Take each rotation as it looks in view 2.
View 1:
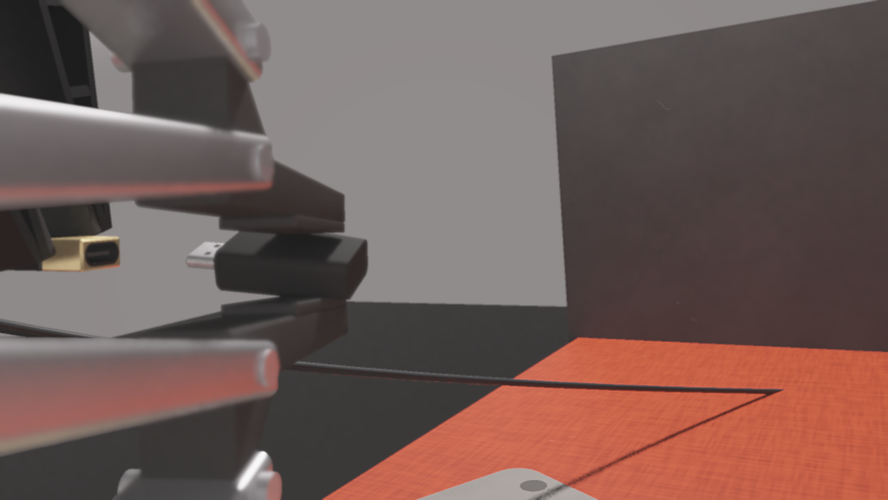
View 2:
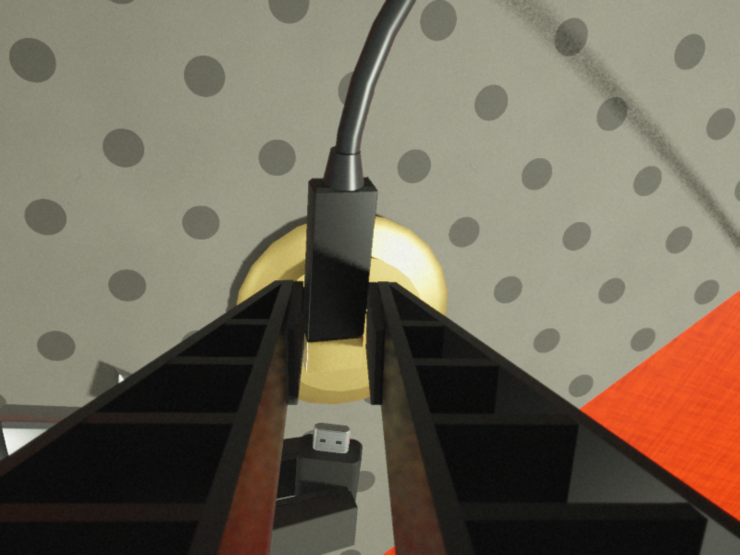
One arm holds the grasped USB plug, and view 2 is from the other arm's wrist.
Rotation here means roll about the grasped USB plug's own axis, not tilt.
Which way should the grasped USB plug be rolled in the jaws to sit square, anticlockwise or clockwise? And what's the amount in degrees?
anticlockwise, 23°

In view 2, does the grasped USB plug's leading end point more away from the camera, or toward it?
toward

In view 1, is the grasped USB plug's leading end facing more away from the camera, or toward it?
away
